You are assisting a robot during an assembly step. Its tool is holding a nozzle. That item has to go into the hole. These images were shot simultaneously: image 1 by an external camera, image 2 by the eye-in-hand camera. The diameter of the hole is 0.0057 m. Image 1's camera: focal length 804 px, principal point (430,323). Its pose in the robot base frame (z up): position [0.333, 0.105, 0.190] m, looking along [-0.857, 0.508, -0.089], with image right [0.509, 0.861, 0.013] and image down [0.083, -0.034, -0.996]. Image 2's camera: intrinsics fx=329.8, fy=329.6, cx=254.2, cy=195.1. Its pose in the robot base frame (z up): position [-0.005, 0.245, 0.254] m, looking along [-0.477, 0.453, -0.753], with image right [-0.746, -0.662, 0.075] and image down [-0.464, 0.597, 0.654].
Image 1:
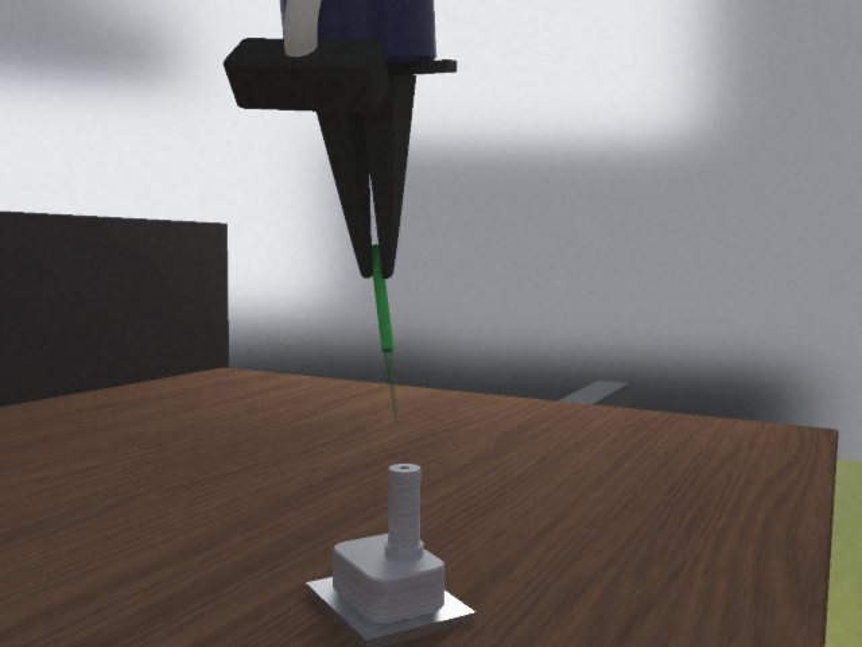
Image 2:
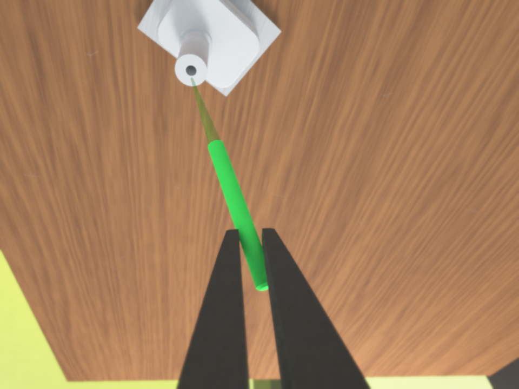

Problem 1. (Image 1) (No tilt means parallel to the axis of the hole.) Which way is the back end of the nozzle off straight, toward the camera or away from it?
Away from the camera, by 24°.
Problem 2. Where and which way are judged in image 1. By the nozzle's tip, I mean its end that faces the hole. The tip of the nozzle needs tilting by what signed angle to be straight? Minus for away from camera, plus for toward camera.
-24°
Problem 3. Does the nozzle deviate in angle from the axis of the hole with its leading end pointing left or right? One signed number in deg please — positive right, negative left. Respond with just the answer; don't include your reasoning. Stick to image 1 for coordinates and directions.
8
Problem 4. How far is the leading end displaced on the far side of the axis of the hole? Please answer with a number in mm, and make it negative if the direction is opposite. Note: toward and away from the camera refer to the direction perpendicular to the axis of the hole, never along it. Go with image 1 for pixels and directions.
-4.2
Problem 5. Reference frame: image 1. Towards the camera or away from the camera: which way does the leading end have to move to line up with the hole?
Away
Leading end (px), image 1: (397,424)
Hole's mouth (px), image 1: (404,467)
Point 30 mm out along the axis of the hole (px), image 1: (405,411)
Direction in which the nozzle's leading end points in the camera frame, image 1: [0.13, 0.94, -0.31]
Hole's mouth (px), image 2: (191,70)
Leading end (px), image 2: (191,78)
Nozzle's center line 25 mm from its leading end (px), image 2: (205,116)
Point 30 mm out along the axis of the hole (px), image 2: (186,94)
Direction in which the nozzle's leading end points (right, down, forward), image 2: [-0.33, -0.83, 0.45]
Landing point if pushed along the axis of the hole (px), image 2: (194,60)
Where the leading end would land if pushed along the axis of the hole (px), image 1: (396,469)
